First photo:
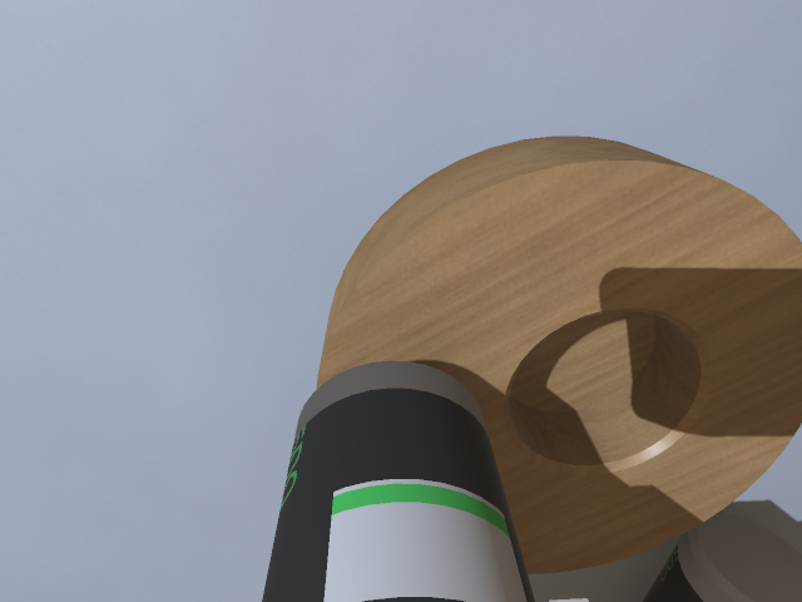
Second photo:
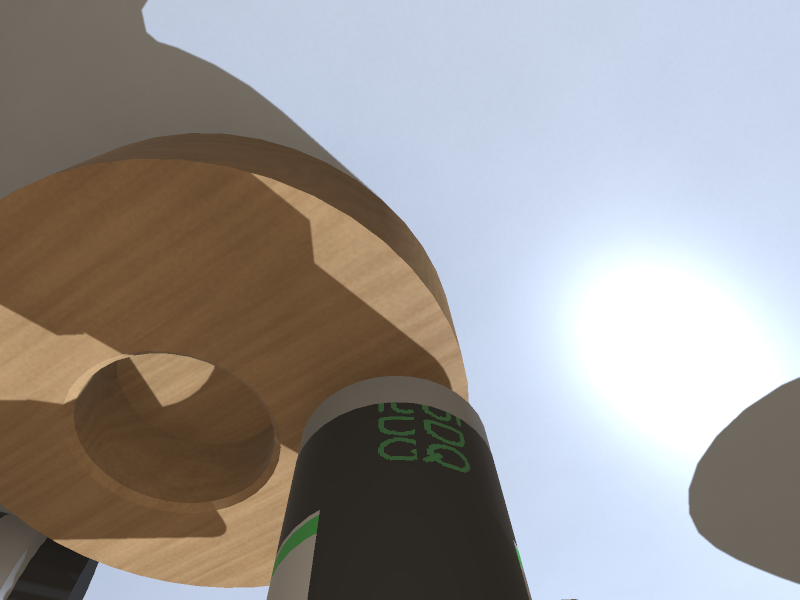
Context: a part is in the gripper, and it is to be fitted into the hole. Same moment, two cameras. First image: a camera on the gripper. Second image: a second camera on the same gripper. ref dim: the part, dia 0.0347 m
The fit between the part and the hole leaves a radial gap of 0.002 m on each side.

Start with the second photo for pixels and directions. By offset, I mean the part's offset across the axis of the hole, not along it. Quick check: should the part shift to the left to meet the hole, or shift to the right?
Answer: It should shift to the left.

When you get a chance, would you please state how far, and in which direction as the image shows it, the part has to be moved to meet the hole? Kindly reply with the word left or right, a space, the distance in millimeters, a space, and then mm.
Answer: left 41.0 mm

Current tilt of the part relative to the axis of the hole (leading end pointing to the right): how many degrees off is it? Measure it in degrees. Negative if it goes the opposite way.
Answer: 1

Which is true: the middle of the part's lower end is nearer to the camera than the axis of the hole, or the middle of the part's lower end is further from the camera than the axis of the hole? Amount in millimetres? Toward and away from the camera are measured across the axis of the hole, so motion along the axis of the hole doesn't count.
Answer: Nearer, 13.7 mm

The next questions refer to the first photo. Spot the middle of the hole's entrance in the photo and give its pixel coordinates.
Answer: (606, 399)

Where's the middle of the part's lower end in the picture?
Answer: (390, 430)

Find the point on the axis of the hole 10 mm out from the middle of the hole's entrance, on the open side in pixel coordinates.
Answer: (629, 434)

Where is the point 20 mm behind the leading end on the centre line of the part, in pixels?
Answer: (394, 522)

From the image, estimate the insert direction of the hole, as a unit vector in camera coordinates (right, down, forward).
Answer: [-0.04, -0.46, 0.89]

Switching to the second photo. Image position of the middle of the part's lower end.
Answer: (394, 446)

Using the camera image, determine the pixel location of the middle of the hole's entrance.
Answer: (174, 439)

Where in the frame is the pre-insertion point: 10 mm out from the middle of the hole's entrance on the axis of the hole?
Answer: (153, 479)

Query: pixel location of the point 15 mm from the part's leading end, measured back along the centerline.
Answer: (396, 511)

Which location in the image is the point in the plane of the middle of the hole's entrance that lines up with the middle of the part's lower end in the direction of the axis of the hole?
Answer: (393, 427)

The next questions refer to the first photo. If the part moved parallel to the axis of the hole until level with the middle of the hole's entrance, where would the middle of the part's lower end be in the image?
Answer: (390, 411)
